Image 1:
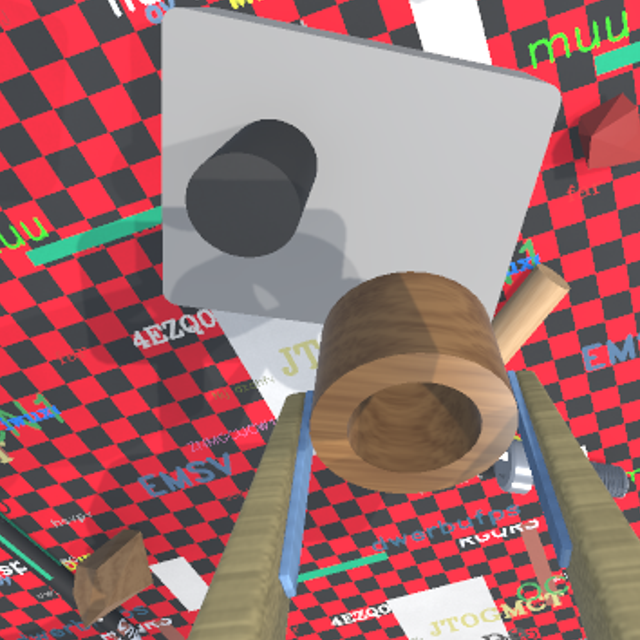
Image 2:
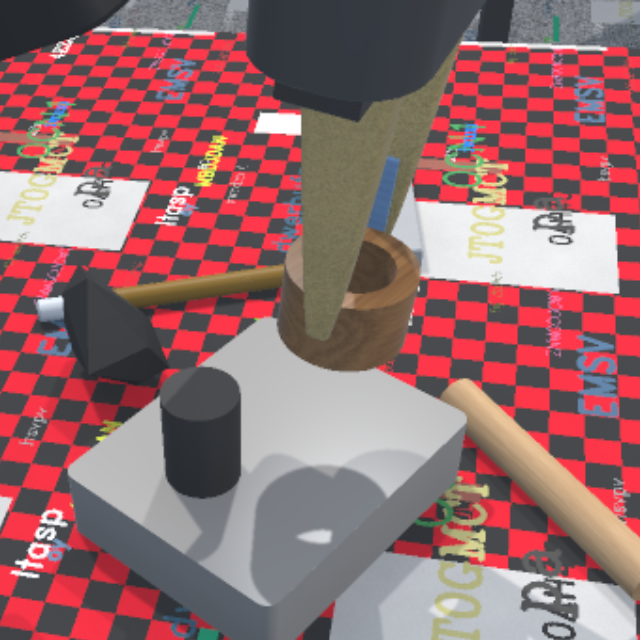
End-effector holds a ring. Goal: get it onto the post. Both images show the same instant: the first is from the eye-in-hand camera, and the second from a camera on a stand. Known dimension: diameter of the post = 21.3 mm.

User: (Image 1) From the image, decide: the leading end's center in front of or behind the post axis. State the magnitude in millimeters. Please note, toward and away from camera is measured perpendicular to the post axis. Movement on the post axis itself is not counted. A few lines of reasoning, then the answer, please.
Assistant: Image 1: leading end at (407, 340), post at (243, 207)
Image 2: leading end at (340, 328), post at (199, 393)
Let g be the gap along the axis, d the offset away from image 1's camera, and s the offset to the right in image 1
s ≈ 35.5 mm
In image 1 it looks 5.4 mm out along the axis: 0.44 g + 0.82 d - 0.37 s = 5.4
In image 2 it looks 15.2 mm out along the axis: 0.74 g - 0.48 d + 0.47 s = 15.2
Solving: g = 9.4 mm, d = 17.6 mm
Final answer: 17.6 mm behind

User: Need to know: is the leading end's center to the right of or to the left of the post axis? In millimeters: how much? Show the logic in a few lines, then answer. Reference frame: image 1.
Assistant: Leading end at (407, 340), post at (243, 207)
Gap along the axis ≈ 9.1 mm
Pushed straight on, it lands at (405, 314)
Its miss has a component of 178.2 px to the right
Scale that way ≈ 5.02 px/mm
Offset = 178.2 / 5.02 = 35.5 mm
Final answer: 35.5 mm right

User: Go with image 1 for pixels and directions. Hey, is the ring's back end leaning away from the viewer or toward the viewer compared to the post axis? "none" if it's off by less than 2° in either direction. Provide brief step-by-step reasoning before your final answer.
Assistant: Leading end at (407, 340)
20 mm back along its center line: (414, 425)
If it were straight, that would be at (413, 417)
The difference has a component of 8.6 px away from the viewer
At about 4.81 px/mm, that's 8.6 / 4.81 = 1.8 mm
Its back end leans asin(1.8 / 20) = 5° that way, so its leading end points toward the viewer
Final answer: Away

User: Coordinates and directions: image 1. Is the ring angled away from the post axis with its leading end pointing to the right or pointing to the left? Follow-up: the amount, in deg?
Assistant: 2° left

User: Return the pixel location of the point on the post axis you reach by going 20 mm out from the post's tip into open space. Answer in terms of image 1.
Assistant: (211, 255)

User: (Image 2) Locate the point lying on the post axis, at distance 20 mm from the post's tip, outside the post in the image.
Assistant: (197, 334)

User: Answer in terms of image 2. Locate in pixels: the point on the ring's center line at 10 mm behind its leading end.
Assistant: (346, 299)

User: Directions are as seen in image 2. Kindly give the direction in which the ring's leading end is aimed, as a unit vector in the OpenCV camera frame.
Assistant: [0.01, 0.68, 0.74]

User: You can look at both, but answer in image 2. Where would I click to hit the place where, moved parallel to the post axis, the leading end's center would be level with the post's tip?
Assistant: (339, 354)

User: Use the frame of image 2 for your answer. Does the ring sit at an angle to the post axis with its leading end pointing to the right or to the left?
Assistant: Left
